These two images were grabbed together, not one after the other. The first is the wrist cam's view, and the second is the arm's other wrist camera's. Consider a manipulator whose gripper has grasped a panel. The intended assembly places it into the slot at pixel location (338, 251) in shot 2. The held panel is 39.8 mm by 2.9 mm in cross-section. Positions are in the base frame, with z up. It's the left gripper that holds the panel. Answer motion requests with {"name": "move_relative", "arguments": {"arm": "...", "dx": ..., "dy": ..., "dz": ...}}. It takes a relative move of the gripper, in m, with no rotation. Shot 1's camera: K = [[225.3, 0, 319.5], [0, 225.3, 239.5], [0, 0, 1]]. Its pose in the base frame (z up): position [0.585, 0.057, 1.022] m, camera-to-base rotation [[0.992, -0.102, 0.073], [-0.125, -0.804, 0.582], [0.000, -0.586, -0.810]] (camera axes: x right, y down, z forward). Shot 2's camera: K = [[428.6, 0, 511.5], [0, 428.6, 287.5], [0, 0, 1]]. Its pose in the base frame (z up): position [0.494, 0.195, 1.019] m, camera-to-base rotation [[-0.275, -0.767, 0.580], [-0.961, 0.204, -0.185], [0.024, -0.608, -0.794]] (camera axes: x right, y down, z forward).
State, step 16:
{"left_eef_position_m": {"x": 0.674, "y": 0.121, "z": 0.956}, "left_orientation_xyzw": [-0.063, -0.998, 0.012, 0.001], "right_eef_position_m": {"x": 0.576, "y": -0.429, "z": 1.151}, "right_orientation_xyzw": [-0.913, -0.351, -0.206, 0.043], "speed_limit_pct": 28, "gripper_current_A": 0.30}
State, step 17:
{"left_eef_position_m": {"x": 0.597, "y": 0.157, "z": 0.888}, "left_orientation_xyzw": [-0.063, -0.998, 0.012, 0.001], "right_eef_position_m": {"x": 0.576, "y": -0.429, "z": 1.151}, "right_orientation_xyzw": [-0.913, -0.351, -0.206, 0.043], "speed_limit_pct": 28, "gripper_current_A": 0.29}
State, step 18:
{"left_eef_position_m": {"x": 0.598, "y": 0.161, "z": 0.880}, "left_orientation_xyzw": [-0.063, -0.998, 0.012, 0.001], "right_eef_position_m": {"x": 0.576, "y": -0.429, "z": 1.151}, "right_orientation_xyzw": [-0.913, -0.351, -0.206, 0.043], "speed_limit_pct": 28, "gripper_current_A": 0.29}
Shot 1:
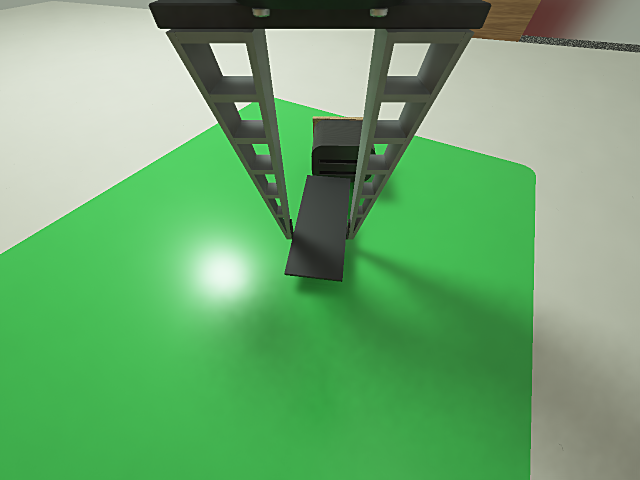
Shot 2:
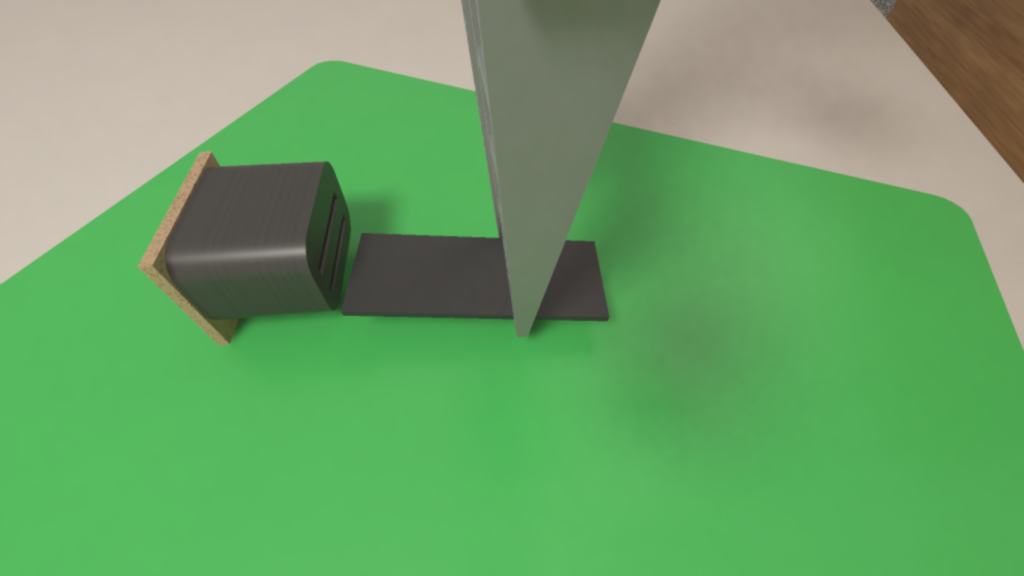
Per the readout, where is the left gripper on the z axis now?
0.880
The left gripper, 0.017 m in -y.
{"name": "move_relative", "arguments": {"arm": "left", "dx": 0.000, "dy": -0.017, "dz": 0.000}}
